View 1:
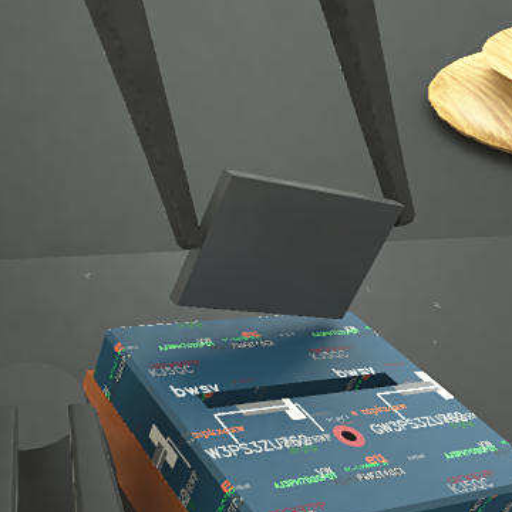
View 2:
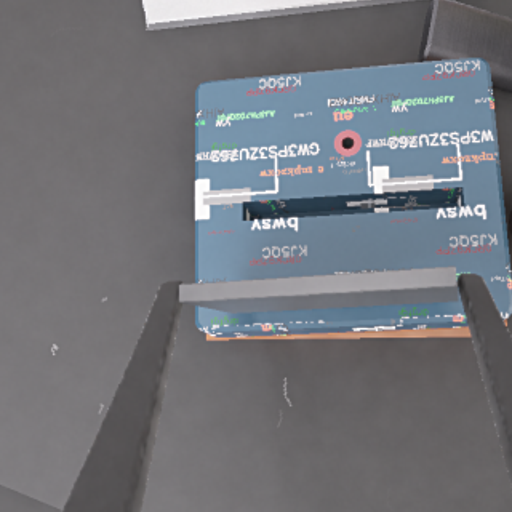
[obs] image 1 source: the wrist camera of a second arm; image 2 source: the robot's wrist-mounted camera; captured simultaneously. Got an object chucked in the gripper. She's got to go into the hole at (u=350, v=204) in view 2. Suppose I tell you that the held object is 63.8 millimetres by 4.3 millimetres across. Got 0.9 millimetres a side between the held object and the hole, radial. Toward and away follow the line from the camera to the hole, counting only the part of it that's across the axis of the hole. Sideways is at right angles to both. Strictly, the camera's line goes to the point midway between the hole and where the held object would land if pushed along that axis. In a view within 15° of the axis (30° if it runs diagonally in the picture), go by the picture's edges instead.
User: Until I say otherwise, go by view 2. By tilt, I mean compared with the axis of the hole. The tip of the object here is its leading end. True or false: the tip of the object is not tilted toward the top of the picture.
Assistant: False

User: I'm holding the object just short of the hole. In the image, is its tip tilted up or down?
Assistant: Up

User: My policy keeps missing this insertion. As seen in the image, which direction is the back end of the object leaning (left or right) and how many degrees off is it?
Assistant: Left, 8 degrees

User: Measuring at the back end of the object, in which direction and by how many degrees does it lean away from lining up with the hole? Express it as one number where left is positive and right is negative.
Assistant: +8°

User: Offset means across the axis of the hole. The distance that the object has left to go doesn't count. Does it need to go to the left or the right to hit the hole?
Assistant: right

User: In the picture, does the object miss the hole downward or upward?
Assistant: It misses downward in the picture.
